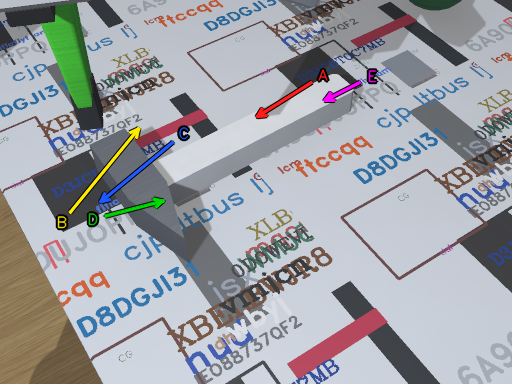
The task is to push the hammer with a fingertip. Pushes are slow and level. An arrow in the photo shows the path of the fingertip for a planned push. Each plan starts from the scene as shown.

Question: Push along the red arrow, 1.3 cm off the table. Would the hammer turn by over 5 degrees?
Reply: No.

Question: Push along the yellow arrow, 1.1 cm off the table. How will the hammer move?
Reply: It slides, and turns clockwise by about 35° (seen from above).
